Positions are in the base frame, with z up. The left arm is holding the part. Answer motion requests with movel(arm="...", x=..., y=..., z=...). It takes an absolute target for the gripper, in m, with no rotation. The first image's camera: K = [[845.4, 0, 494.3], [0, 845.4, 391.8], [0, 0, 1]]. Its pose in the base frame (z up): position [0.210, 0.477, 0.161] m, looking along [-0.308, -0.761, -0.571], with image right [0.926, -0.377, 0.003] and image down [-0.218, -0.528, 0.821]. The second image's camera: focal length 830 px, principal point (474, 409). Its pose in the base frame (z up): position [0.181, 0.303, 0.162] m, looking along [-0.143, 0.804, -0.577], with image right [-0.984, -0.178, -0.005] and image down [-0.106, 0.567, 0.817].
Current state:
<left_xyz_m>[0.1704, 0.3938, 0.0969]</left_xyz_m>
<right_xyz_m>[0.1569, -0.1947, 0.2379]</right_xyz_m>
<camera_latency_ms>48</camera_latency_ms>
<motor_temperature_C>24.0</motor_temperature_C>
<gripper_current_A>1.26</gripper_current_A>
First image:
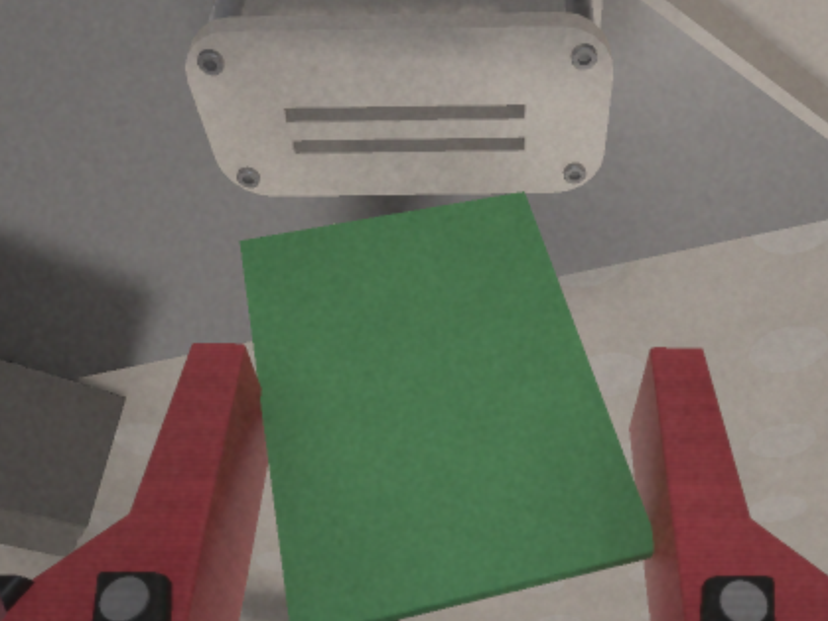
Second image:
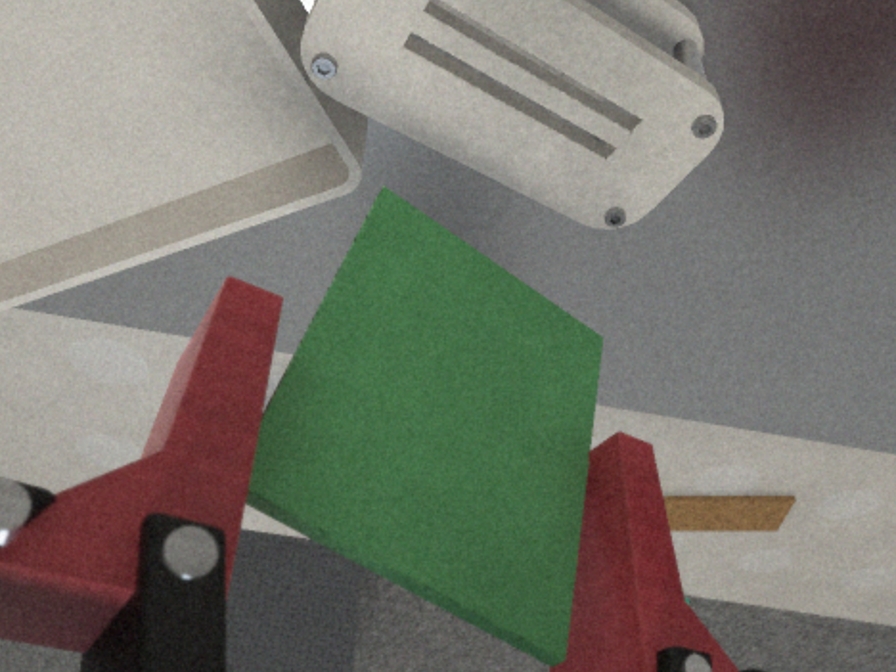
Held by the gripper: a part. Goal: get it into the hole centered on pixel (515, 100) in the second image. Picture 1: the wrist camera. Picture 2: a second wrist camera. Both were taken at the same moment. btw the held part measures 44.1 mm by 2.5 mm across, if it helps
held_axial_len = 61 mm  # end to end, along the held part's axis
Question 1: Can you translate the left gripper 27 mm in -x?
movel(arm="left", x=0.1434, y=0.3938, z=0.0969)
